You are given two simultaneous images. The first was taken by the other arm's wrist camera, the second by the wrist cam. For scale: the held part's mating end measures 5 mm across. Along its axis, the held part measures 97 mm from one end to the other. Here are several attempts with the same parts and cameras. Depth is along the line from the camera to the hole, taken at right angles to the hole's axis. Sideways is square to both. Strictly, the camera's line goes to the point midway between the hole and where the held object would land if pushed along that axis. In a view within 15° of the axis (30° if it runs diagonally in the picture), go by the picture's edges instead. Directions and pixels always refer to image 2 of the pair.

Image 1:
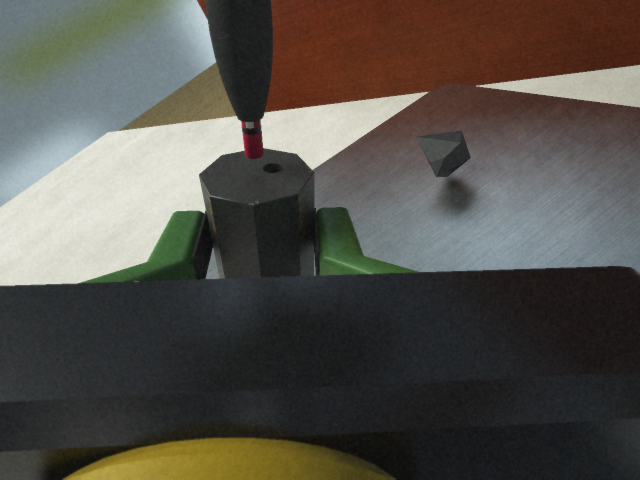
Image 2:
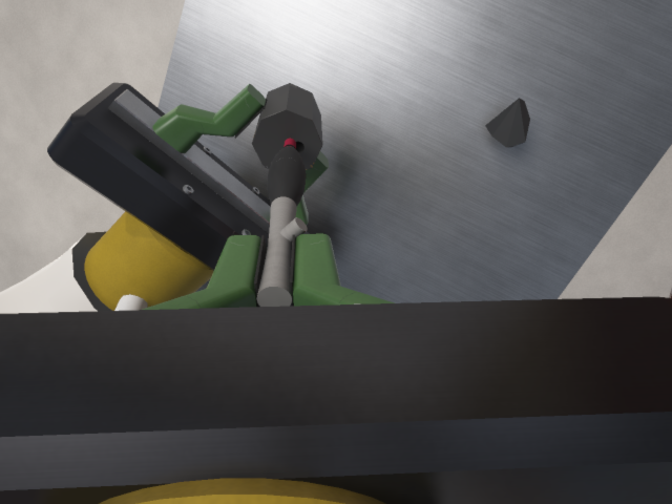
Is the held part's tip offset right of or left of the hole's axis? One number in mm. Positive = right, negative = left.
-3.5
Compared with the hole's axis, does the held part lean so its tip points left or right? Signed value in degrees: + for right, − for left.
0
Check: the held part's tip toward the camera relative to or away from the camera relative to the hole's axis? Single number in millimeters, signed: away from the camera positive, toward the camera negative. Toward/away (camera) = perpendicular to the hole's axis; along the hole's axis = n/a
-3.0
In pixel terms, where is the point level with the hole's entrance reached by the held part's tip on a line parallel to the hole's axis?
(290, 139)

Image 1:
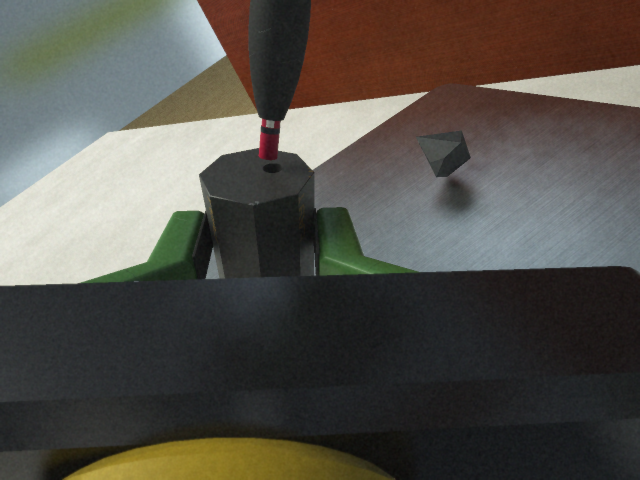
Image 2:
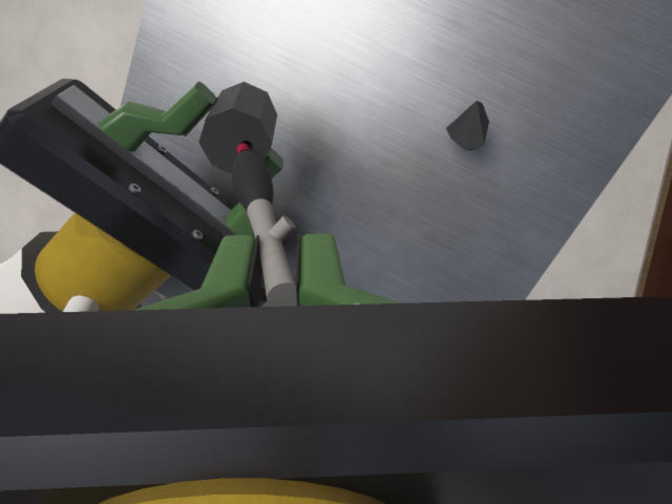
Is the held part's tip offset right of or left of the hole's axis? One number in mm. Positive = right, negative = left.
-1.1
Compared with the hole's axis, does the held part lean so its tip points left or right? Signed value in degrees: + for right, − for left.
-12
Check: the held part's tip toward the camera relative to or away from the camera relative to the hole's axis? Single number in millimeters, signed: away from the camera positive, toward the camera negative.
-0.1
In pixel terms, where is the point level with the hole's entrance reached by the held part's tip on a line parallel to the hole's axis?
(244, 145)

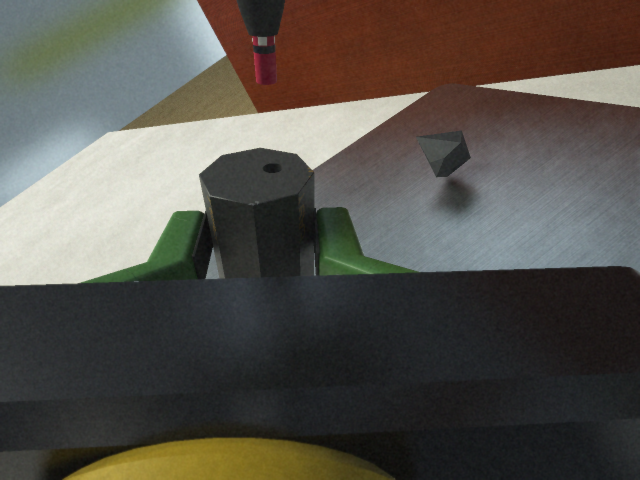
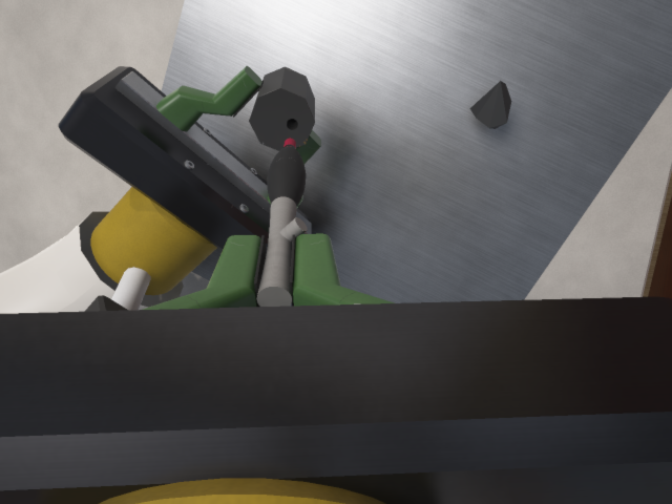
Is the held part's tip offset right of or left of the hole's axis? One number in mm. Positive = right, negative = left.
0.0
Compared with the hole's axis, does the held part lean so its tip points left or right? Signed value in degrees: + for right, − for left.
0
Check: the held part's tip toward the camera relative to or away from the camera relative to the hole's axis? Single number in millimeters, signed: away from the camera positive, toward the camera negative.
0.0
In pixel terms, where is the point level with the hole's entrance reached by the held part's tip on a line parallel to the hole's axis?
(292, 124)

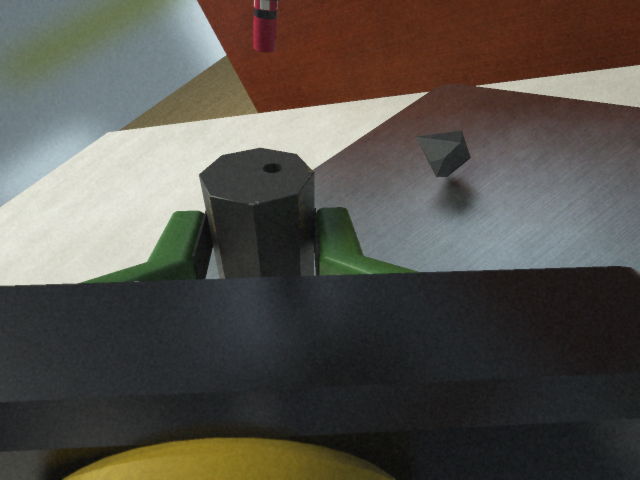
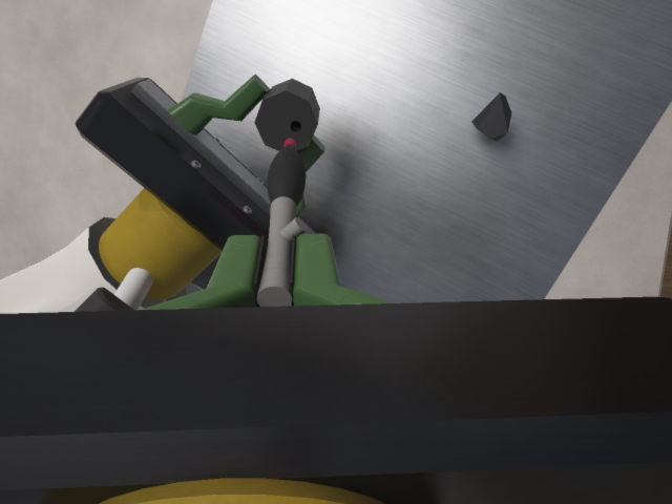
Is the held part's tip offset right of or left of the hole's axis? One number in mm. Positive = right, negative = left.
0.1
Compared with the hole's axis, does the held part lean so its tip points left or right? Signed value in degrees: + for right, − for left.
-2
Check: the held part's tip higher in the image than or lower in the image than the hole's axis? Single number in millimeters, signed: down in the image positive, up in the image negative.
-0.1
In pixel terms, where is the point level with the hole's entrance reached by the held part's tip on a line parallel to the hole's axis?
(295, 126)

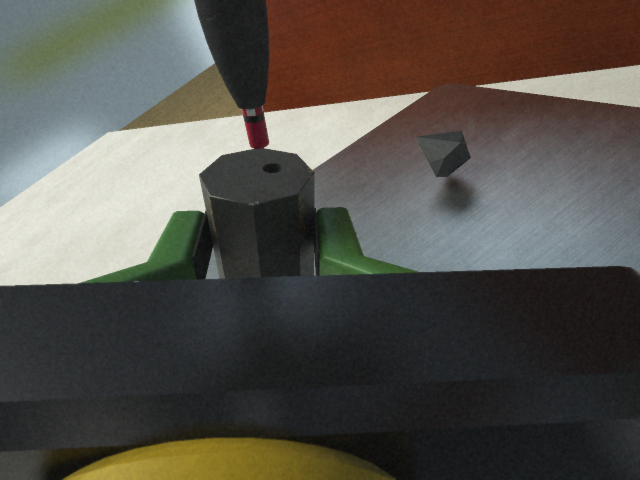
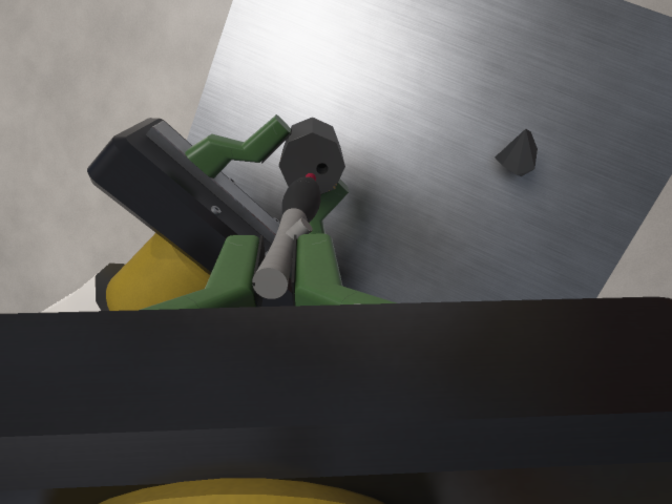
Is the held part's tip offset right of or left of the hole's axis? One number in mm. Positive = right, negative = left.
-5.3
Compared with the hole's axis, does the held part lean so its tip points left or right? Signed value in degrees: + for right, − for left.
5
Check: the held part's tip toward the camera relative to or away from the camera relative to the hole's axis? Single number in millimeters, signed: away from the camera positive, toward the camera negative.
1.6
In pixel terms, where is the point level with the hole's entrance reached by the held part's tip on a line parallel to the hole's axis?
(310, 172)
